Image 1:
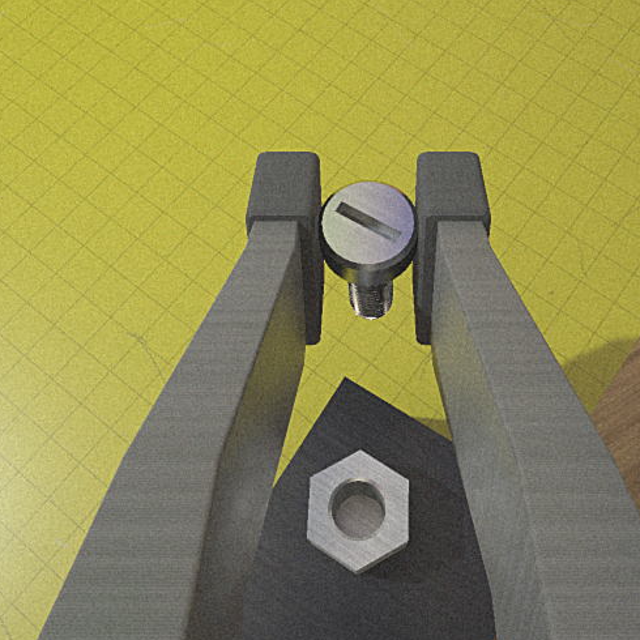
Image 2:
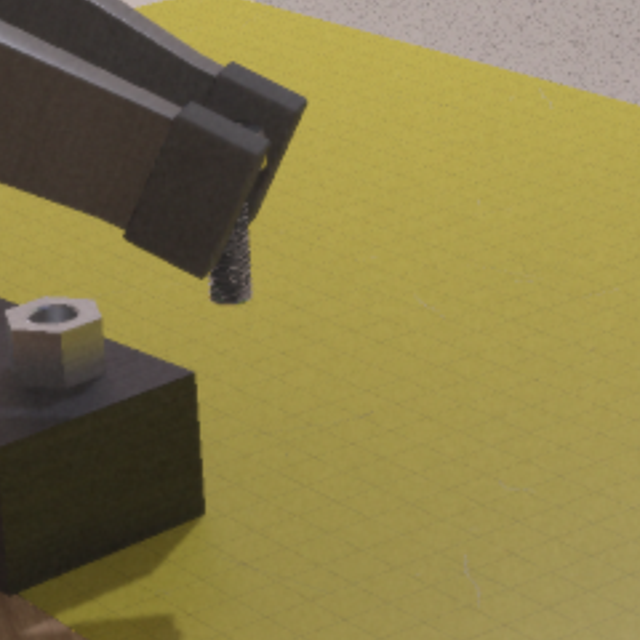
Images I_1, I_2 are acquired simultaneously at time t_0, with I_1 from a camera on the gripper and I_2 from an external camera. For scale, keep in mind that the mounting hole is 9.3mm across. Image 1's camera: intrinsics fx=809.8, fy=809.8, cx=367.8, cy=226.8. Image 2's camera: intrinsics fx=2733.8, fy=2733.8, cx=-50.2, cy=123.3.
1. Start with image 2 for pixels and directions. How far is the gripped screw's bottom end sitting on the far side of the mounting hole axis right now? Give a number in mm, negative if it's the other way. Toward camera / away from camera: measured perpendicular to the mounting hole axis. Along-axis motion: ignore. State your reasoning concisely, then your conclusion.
Tip at [231, 298], mounting hole at [52, 314]
Gap along the axis ≈ 5.8 mm
Pushed straight in, it lands at [233, 329]
Its miss has a component of 27.7 px toward the camera
Scale that way ≈ 1.95 px/mm
Offset = 27.7 / 1.95 = 14.2 mm
Answer: -14.2

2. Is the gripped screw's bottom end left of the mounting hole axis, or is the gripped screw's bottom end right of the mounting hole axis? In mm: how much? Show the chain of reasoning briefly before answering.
Tip at [231, 298], mounting hole at [52, 314]
Gap along the axis ≈ 5.8 mm
Pushed straight in, it lands at [233, 329]
Its miss has a component of 178.5 px right
Scale that way ≈ 5.46 px/mm
Offset = 178.5 / 5.46 = 32.7 mm
Answer: 32.7 mm right

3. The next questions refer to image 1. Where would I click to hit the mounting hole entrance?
[358, 508]

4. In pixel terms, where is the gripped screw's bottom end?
[371, 300]

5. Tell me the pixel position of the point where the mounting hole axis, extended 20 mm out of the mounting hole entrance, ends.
[355, 491]

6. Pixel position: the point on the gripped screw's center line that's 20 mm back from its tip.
[369, 254]

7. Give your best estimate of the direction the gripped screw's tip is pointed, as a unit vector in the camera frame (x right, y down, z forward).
[0.02, 0.45, 0.90]

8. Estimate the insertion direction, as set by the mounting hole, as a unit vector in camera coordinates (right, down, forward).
[0.01, 0.44, 0.90]

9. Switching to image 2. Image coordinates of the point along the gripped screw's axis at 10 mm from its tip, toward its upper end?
[228, 246]

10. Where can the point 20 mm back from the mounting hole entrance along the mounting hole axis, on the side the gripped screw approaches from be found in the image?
[44, 212]

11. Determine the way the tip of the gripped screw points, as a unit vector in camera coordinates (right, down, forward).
[0.08, 0.96, 0.28]

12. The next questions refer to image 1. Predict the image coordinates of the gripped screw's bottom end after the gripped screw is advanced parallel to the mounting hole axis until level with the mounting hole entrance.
[371, 311]

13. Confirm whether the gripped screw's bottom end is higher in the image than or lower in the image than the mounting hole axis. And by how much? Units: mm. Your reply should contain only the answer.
35.6 mm higher

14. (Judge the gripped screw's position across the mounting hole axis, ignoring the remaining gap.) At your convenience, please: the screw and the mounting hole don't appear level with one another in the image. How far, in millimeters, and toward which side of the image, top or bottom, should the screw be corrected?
Toward the bottom, 35.6 mm

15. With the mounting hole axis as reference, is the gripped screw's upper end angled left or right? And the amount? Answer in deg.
1° left
